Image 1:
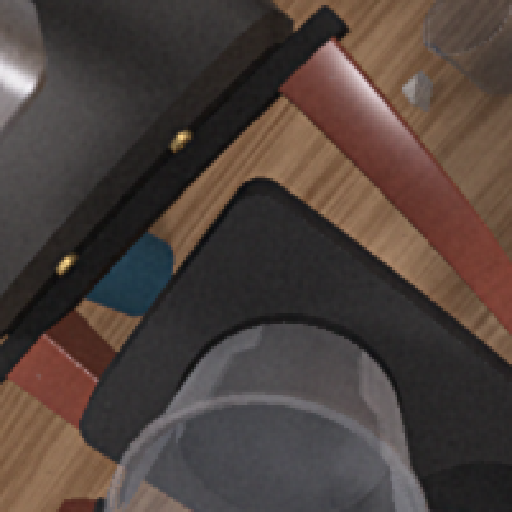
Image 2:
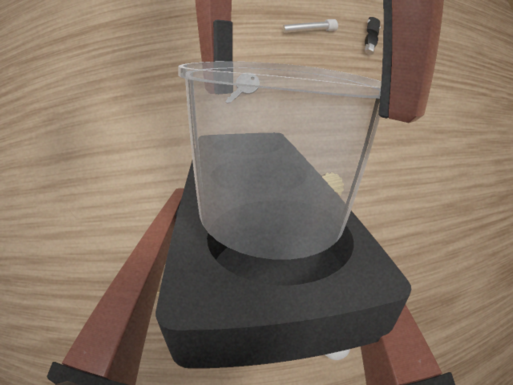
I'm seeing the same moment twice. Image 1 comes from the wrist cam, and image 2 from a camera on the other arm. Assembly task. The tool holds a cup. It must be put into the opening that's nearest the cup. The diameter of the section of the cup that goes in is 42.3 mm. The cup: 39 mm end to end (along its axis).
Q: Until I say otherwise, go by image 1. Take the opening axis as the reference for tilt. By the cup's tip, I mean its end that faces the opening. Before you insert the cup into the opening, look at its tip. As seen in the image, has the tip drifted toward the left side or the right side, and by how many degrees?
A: The right side, 5 degrees
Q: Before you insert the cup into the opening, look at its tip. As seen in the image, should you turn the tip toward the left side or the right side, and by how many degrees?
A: The left side, 5 degrees
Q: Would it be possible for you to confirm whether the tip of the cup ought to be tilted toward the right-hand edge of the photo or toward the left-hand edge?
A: It ought to be tilted toward the left-hand edge.
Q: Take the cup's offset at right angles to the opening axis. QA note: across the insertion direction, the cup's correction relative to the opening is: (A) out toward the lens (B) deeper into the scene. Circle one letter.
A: B
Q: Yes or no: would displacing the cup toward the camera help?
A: No
